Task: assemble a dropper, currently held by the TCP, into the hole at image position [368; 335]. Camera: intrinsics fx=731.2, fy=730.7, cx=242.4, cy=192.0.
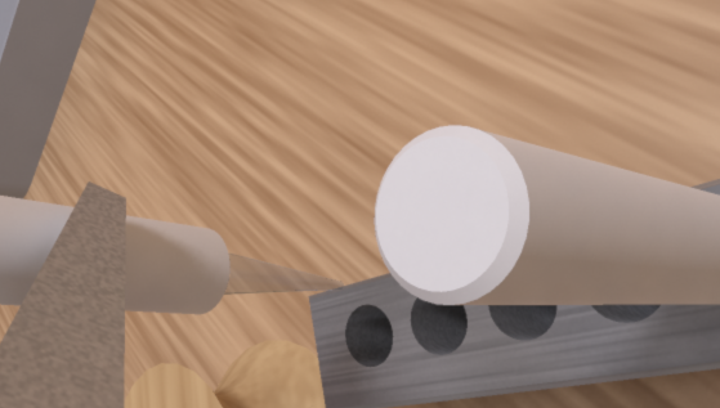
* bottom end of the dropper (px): [340, 285]
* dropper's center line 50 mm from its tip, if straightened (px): [119, 280]
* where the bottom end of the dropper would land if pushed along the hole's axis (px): [388, 286]
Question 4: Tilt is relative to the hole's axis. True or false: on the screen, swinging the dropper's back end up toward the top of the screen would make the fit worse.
True
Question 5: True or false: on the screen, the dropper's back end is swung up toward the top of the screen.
True
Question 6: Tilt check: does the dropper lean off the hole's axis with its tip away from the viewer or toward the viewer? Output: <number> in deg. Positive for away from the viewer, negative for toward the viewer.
4
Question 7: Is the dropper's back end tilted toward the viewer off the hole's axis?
yes
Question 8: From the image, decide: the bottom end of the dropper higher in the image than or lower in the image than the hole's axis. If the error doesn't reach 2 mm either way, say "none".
higher
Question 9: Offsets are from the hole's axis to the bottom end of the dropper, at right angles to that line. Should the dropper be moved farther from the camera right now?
Yes
